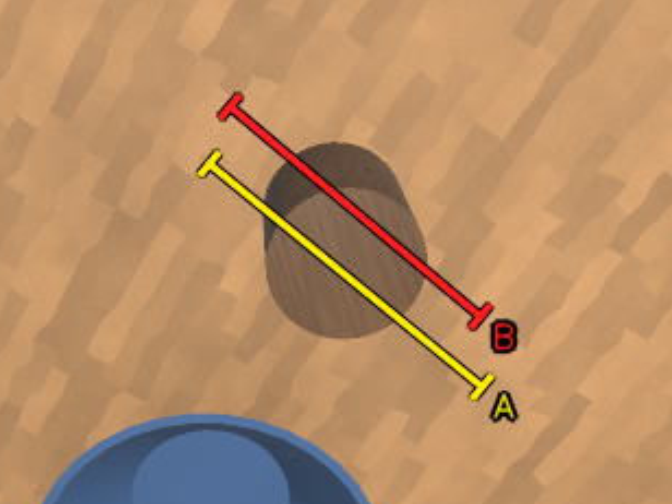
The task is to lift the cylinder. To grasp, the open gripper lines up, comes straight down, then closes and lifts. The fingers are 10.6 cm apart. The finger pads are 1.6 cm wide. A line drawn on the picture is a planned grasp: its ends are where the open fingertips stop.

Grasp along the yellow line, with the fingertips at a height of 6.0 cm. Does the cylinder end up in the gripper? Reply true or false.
false
